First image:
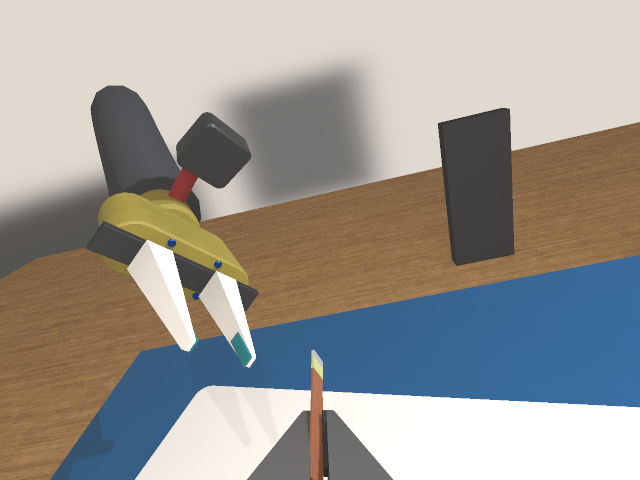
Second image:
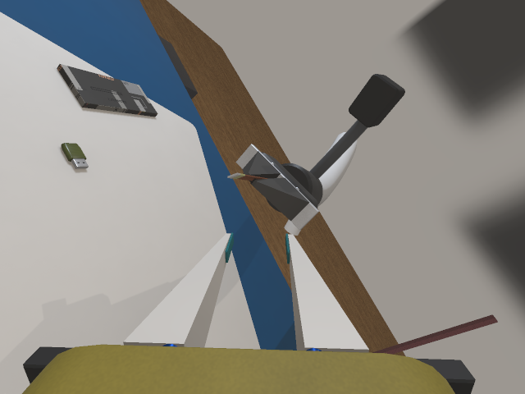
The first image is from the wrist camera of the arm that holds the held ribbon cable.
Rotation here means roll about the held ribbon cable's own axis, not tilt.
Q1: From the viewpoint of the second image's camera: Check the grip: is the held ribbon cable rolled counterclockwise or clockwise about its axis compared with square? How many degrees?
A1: Clockwise, 30 degrees

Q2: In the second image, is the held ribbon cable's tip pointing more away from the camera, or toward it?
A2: Toward

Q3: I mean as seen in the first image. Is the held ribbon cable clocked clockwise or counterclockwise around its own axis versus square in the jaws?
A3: Counterclockwise

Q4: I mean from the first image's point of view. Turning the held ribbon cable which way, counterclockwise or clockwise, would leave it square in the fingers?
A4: Clockwise

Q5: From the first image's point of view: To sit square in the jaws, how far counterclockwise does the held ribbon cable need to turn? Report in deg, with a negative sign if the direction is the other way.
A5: -30
